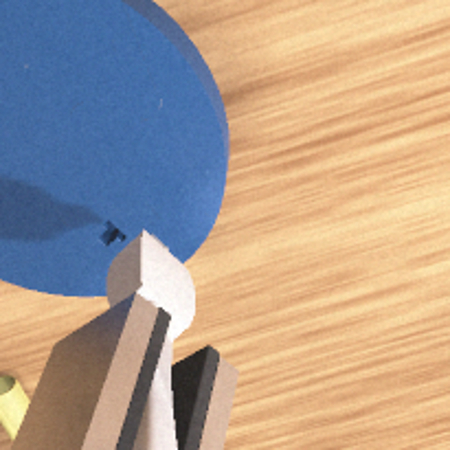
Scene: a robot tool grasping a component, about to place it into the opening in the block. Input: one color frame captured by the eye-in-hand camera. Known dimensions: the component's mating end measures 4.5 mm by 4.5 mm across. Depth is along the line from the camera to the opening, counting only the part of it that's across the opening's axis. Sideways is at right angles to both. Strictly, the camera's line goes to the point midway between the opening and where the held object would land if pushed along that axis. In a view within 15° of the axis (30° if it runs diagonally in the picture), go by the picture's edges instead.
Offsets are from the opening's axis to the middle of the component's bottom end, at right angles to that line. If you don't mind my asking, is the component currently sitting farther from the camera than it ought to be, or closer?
closer

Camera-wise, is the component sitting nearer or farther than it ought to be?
nearer

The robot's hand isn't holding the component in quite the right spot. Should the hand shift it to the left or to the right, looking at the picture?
It should shift it to the left.

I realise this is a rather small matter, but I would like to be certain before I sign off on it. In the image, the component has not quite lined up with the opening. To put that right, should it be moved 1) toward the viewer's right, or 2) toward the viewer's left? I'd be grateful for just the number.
2

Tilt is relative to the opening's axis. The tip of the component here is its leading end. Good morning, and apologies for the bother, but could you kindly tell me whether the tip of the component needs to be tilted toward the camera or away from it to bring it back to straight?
Toward

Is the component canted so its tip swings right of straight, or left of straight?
Left

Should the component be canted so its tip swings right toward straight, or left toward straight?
Right
